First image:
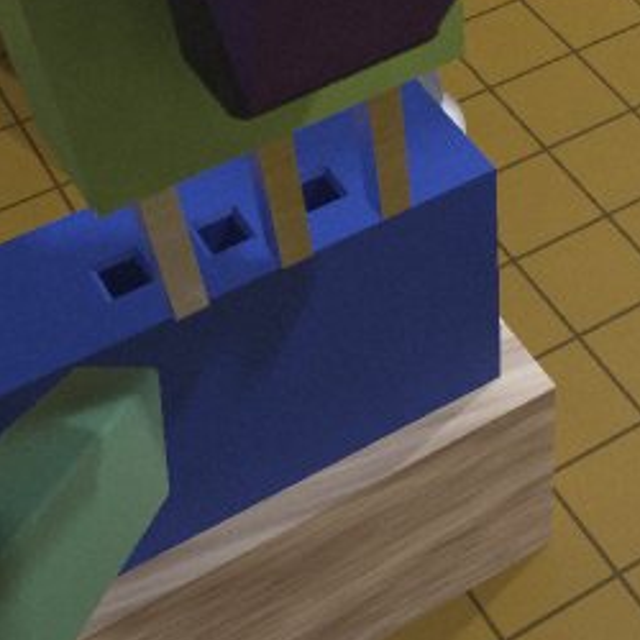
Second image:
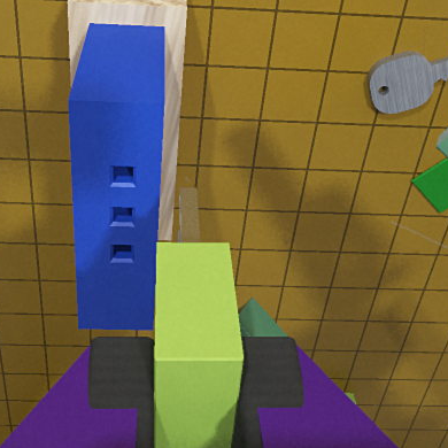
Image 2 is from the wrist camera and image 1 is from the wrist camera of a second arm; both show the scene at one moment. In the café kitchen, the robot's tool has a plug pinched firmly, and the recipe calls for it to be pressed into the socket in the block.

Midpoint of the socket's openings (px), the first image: (221, 230)
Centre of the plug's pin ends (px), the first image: (290, 251)
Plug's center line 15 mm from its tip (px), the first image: (268, 147)
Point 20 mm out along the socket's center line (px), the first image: (187, 99)
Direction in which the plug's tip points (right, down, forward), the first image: [-0.01, 0.62, 0.79]
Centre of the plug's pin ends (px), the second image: (186, 236)
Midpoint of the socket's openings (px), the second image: (122, 216)
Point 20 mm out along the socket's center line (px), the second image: (116, 279)
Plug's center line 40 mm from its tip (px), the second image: (192, 397)
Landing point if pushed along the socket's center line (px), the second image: (184, 210)
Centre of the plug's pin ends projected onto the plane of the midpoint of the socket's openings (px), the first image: (301, 305)

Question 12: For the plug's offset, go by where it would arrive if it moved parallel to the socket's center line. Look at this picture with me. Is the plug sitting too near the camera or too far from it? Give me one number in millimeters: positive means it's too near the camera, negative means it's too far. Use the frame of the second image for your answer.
+2 mm

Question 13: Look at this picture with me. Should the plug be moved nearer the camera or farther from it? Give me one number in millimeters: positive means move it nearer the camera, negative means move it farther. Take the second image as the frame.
-2 mm

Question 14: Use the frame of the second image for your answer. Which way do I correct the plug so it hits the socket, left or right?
left

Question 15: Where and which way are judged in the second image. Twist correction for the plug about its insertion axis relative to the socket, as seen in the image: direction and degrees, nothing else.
clockwise 1.6°

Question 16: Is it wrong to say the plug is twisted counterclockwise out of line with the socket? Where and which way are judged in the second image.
No
